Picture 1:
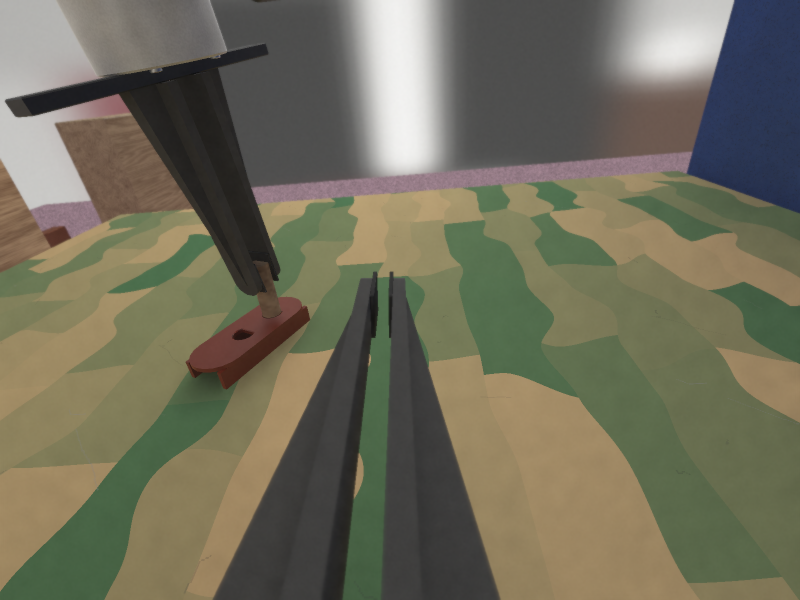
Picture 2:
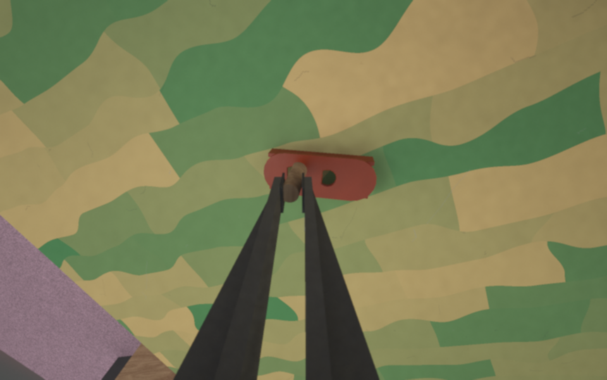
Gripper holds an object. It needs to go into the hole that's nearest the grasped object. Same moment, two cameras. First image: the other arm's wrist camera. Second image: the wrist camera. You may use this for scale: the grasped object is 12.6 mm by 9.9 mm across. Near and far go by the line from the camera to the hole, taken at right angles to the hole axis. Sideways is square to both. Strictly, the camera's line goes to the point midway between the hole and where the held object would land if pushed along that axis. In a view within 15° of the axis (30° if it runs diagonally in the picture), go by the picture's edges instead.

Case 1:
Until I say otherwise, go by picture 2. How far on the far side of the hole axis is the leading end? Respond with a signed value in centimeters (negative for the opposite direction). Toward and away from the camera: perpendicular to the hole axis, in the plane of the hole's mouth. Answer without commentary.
-0.80

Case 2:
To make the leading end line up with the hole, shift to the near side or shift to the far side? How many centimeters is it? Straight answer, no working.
far side, 0.80 cm

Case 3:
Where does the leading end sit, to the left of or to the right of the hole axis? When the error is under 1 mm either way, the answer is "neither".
right

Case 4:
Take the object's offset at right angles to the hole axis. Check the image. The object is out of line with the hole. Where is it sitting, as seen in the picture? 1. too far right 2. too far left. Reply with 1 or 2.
1
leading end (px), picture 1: [272, 312]
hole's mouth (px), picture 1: [272, 312]
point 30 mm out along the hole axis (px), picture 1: [261, 274]
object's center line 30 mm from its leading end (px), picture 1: [260, 273]
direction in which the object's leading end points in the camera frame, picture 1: [0.08, 0.86, 0.50]
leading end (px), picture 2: [298, 170]
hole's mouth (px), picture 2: [292, 174]
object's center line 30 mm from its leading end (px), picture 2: [290, 188]
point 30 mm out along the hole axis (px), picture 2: [284, 193]
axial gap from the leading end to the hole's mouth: 0.46 cm
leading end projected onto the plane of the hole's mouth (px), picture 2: [299, 167]
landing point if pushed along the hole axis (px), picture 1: [273, 318]
